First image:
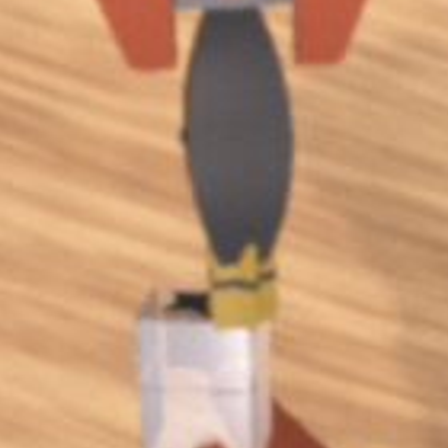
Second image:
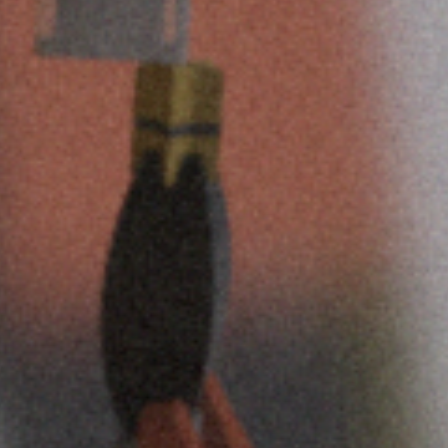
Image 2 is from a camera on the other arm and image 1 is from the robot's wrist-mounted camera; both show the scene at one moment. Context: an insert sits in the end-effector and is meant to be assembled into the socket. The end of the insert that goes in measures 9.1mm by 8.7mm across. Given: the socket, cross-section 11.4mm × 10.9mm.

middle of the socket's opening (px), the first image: (203, 301)
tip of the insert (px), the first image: (241, 321)
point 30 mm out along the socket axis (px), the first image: (194, 86)
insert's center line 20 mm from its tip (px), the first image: (237, 173)
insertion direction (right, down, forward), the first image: [0.04, 0.99, 0.14]
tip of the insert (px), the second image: (182, 62)
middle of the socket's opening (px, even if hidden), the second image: (107, 48)
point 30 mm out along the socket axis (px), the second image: (93, 314)
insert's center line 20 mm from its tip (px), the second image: (170, 250)
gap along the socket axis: 0.0002 m
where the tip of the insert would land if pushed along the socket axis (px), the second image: (182, 60)
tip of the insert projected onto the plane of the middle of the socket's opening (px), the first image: (241, 322)
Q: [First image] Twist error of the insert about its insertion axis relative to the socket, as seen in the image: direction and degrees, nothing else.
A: counterclockwise 16°
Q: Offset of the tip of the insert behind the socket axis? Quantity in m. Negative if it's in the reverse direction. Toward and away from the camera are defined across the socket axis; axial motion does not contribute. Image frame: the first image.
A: -0.0084
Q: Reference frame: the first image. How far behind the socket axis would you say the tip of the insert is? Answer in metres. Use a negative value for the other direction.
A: -0.0084
